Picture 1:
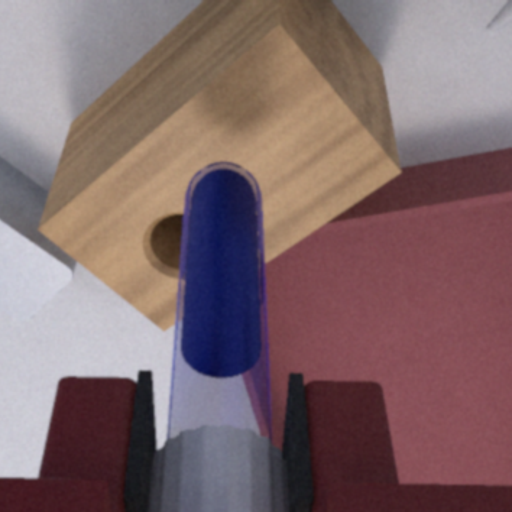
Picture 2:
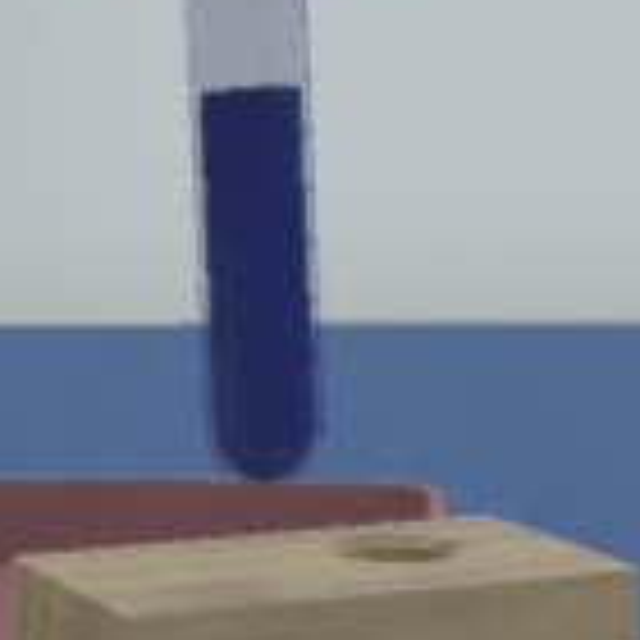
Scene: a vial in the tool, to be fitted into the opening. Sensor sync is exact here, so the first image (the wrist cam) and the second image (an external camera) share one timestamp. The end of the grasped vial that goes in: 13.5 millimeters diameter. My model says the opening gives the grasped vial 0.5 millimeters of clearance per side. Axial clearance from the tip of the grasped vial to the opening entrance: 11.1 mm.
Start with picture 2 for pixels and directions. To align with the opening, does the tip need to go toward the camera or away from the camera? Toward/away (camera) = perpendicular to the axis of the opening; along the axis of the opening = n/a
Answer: Away
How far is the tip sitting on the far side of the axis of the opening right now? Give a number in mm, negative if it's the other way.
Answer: -19.4
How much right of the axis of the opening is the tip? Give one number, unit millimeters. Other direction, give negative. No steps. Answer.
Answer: -14.9
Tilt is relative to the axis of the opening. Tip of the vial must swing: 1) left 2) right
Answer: 1
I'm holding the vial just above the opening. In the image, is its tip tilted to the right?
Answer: Yes
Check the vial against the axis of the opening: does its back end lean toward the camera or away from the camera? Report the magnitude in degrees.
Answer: 1.9 degrees toward
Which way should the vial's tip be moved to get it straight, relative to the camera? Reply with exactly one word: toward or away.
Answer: toward
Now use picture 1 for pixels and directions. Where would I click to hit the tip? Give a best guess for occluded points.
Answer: (223,182)
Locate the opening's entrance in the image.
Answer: (183,247)
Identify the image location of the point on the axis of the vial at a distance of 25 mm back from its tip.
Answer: (222,264)
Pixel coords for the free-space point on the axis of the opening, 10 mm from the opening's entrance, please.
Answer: (180,277)
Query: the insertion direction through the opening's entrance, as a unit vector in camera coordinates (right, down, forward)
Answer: [0.04, -0.74, 0.67]
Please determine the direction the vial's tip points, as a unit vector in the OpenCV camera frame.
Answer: [0.00, -0.71, 0.70]
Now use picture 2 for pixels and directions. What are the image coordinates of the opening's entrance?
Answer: (395,548)
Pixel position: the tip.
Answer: (267,486)
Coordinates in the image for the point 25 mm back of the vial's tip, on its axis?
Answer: (257,270)
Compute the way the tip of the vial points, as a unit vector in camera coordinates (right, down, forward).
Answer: [0.08, 0.97, 0.23]
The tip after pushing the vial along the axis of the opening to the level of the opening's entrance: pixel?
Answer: (267,580)
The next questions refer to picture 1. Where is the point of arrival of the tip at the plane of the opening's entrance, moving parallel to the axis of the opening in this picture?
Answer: (226,149)
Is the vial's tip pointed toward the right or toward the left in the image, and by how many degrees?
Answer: Toward the left, 1.5°
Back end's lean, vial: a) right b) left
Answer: a
